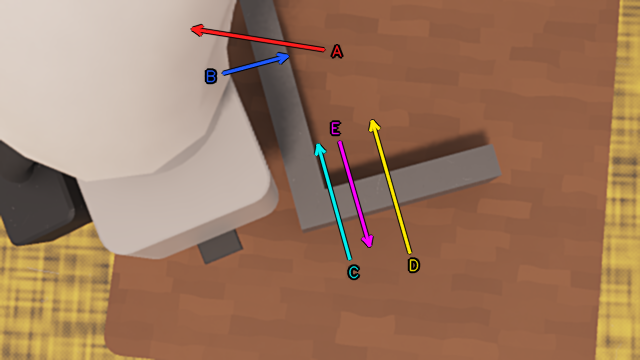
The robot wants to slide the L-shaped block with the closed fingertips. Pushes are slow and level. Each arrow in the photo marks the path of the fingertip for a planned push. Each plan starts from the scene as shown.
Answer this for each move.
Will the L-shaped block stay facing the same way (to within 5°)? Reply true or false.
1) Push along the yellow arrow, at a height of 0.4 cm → false
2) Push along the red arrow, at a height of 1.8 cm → false
